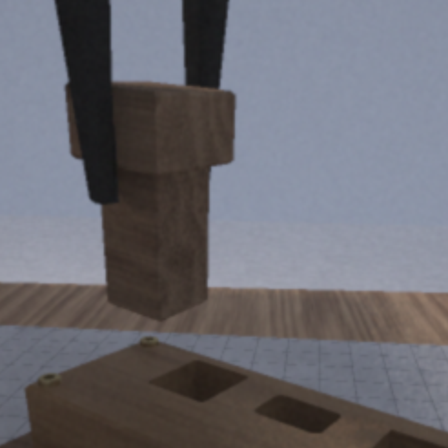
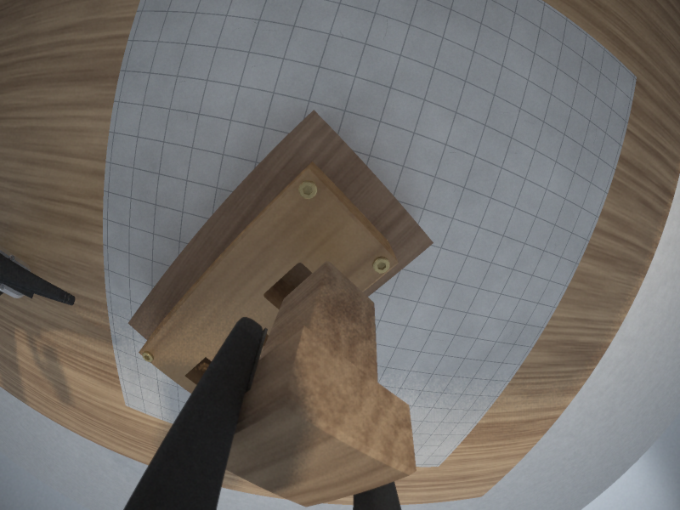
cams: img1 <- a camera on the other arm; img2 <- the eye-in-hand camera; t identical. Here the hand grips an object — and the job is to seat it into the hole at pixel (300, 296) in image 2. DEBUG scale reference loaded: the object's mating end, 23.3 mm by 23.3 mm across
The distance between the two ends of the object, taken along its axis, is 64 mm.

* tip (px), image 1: (158, 302)
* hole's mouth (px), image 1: (199, 379)
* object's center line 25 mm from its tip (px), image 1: (156, 226)
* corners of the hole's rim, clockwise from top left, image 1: (146, 382), (196, 359), (250, 376), (202, 403)
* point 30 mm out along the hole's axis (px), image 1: (196, 289)
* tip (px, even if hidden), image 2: (328, 301)
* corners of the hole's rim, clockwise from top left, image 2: (262, 295), (299, 261), (339, 297), (301, 328)
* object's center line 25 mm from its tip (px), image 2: (320, 347)
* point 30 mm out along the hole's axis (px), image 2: (293, 340)
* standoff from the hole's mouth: 22.4 mm
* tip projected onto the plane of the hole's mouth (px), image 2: (328, 272)
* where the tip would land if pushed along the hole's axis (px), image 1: (161, 366)
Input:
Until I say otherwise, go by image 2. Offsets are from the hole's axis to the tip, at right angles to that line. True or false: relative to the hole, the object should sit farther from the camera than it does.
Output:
True
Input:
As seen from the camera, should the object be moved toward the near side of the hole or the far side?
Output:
far
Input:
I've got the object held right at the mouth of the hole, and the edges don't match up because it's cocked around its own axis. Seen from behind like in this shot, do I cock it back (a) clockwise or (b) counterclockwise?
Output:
a
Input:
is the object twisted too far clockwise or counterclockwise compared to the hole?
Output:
counterclockwise
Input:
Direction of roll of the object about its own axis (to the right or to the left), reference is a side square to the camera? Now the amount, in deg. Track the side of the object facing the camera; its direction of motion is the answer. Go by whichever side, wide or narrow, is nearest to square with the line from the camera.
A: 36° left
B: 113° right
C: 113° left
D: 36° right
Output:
D
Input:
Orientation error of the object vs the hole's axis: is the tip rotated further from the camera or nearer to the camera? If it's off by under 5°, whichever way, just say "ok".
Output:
ok
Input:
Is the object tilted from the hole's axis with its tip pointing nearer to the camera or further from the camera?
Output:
nearer
